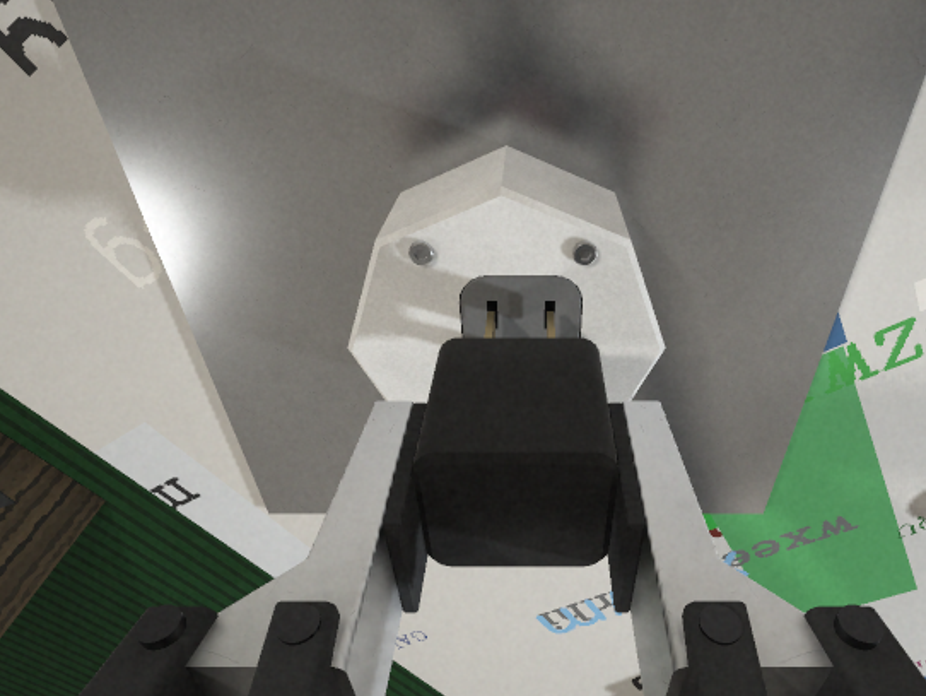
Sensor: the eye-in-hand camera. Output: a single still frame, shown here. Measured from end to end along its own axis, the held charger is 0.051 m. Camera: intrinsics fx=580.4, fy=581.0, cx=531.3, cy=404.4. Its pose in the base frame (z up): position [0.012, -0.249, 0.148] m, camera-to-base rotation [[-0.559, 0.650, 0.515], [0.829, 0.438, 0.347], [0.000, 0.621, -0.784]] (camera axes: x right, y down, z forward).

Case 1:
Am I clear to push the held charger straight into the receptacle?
Yes. It's lined up and straight, so push it straight in.
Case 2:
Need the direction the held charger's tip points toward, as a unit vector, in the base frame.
[0.00, 0.00, -1.00]
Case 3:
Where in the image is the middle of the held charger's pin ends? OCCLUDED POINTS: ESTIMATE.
(521, 343)
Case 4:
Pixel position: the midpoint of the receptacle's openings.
(521, 334)
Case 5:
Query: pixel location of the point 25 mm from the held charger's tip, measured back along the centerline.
(519, 414)
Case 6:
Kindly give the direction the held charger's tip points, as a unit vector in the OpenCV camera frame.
[0.00, -0.62, 0.78]
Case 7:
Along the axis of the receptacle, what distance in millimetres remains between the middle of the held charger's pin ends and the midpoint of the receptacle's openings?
4 mm
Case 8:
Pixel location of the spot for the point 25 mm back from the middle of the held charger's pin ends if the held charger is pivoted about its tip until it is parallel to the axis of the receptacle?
(519, 414)
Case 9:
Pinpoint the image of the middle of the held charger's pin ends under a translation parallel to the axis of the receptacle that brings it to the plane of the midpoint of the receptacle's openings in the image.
(521, 334)
